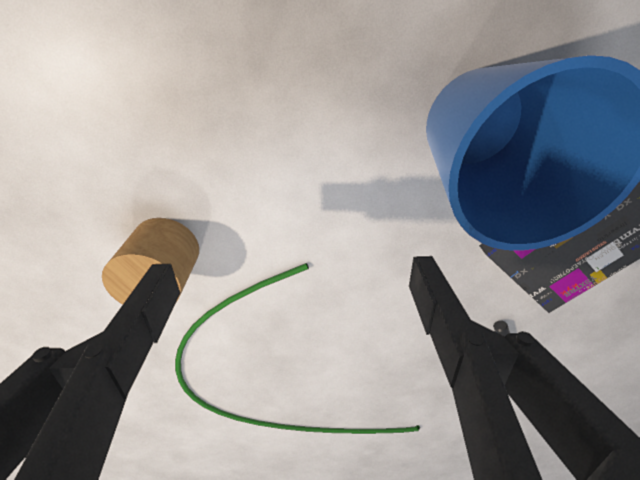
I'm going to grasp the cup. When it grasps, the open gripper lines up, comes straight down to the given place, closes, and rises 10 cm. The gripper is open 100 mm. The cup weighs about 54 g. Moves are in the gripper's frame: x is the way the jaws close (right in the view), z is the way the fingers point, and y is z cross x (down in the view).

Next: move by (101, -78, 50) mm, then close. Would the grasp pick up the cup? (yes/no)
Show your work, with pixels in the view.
Open fingertips: (407, 55) and (638, 50)
Their height above the table: 32 mm
Way in: clear.
The fingers overlap it by 40 mm from their tips.
They meet a corner or a slope.
That's too steep for friction to hold.
Answer: no

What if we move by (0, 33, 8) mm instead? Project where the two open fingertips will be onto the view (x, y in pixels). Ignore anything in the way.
(198, 319) and (398, 313)

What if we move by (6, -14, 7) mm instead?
(188, 242) and (424, 235)
